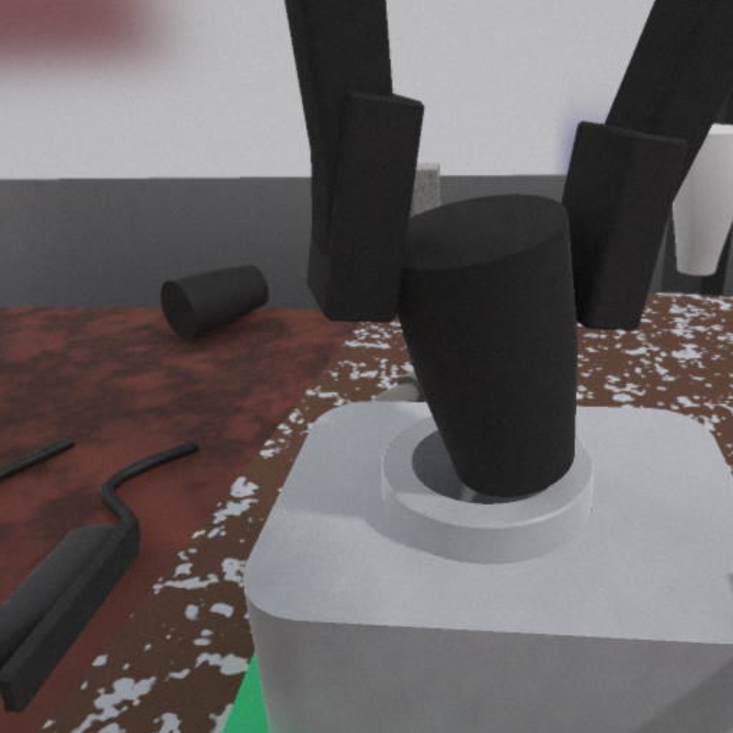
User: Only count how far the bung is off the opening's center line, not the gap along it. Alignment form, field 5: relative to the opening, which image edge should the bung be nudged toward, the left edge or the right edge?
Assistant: Left edge
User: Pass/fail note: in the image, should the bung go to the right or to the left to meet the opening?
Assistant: To the left
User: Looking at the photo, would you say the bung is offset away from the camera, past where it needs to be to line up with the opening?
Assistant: No
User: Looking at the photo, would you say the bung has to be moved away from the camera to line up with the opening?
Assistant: Yes
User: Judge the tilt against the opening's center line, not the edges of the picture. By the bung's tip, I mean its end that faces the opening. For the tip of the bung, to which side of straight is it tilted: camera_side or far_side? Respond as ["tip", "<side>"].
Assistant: ["tip", "far_side"]
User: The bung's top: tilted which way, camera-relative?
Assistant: Toward the camera.
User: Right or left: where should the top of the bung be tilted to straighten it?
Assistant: right
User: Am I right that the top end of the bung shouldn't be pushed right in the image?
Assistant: No
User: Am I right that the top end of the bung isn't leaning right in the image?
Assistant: Yes
